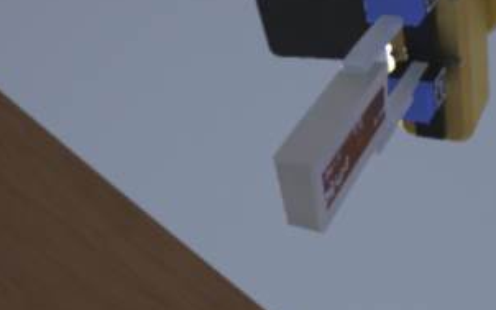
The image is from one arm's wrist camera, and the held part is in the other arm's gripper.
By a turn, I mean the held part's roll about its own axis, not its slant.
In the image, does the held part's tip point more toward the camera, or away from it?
toward
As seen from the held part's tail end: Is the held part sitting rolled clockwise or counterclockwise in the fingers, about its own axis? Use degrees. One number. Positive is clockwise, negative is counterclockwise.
-6
